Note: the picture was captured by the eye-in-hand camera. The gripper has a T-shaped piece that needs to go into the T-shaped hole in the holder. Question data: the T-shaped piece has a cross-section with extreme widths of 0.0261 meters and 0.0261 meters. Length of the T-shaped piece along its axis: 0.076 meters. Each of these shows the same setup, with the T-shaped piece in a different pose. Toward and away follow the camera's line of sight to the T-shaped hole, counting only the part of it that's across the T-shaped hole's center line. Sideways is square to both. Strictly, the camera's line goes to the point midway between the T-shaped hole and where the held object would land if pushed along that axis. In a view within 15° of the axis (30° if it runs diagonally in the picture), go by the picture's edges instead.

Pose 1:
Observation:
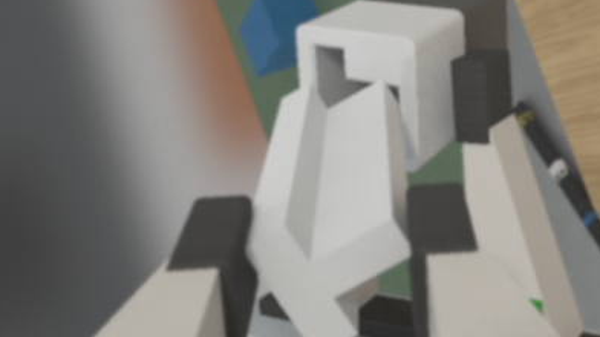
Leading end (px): x=348, y=114
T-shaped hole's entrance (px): x=355, y=97
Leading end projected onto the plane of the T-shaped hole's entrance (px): x=364, y=104
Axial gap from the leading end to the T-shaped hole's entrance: 7.7 mm

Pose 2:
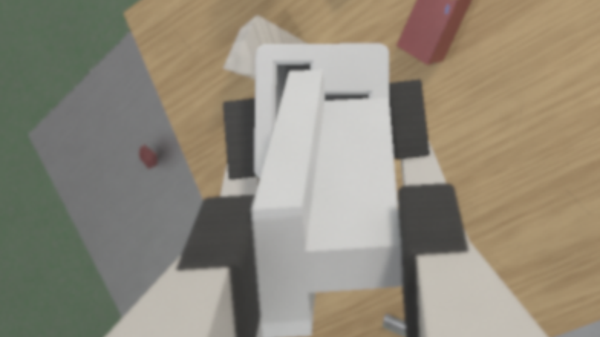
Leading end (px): x=341, y=114
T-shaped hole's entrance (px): x=322, y=110
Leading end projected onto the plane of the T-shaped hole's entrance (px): x=342, y=110
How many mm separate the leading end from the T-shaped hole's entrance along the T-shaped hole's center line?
Hard to tell from nearly end-on: about 3 to 28 mm. A side view would help.

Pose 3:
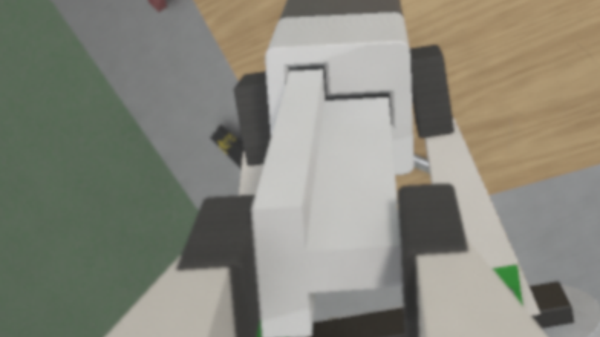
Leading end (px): x=341, y=114
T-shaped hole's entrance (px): x=341, y=112
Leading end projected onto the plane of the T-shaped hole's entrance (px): x=341, y=112
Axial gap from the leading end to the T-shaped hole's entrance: 1.6 mm

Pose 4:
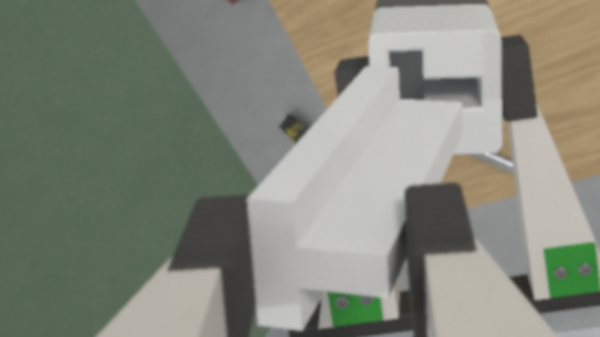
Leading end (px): x=415, y=114
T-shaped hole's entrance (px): x=436, y=94
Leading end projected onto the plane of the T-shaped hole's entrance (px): x=414, y=85
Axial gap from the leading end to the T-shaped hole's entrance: 22.8 mm

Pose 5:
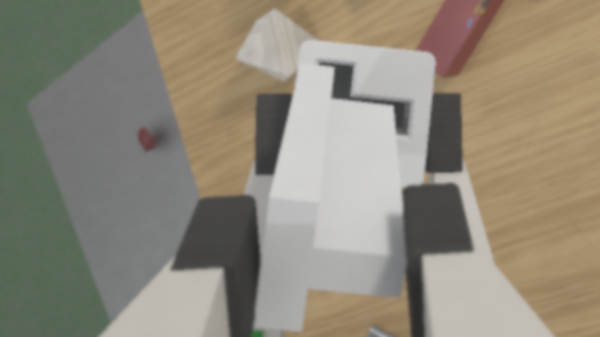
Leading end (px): x=343, y=114
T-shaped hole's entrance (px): x=361, y=114
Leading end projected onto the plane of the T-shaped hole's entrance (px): x=343, y=112
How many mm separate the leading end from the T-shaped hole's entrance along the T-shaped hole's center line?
Hard to tell from nearly end-on: about 0 to 20 mm. A side view would help.

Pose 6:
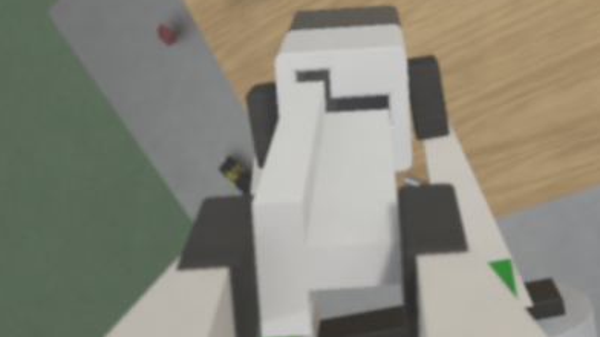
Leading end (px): x=341, y=126
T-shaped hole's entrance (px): x=344, y=113
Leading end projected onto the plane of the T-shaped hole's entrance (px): x=343, y=102
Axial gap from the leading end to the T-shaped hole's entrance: 21.3 mm

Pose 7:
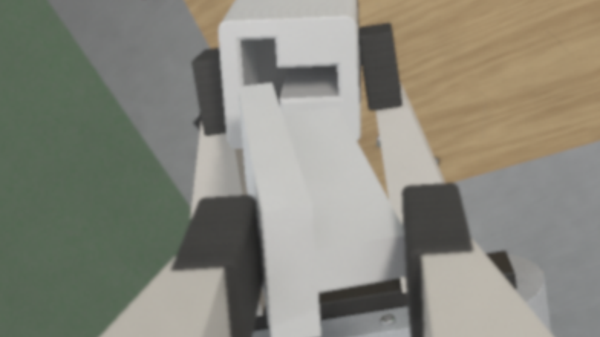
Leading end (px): x=291, y=127
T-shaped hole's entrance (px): x=290, y=84
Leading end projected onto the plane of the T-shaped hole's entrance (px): x=296, y=104
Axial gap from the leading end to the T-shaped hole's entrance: 17.0 mm

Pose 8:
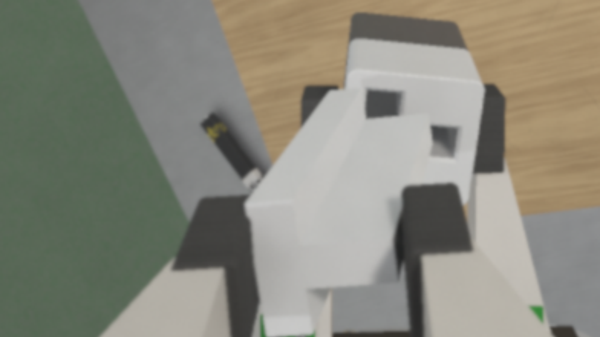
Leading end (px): x=383, y=132
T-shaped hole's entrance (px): x=409, y=140
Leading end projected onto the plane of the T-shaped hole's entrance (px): x=382, y=120
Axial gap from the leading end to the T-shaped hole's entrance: 8.4 mm
